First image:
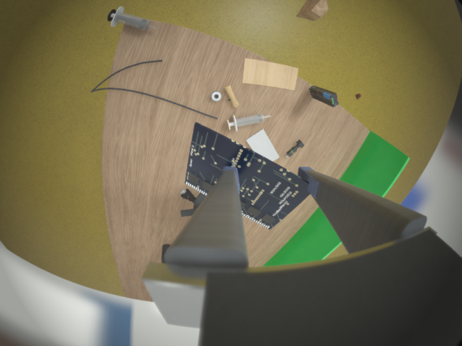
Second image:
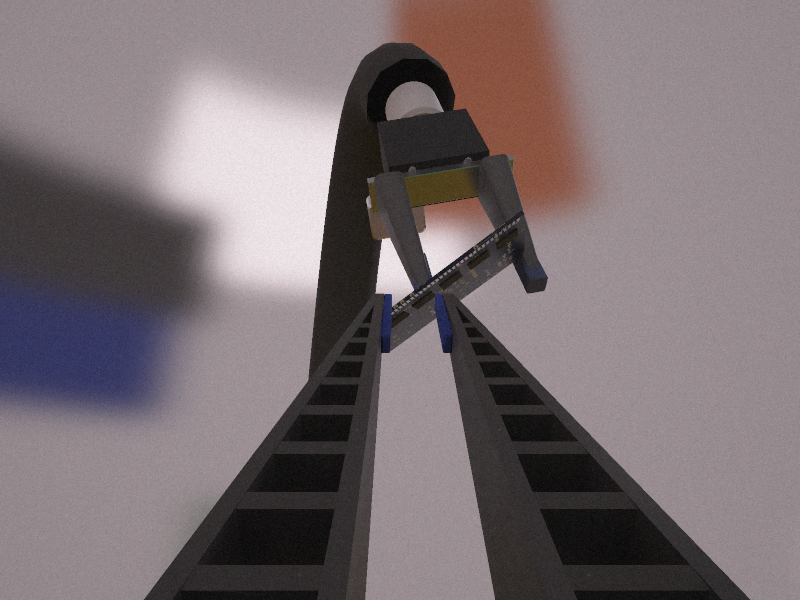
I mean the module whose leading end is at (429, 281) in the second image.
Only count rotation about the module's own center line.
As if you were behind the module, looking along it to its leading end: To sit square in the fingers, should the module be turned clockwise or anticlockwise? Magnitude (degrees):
anticlockwise, 24 degrees

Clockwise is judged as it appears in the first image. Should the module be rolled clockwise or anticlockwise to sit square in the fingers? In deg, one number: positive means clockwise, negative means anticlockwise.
-24

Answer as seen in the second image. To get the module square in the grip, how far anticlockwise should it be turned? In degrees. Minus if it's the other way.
-24
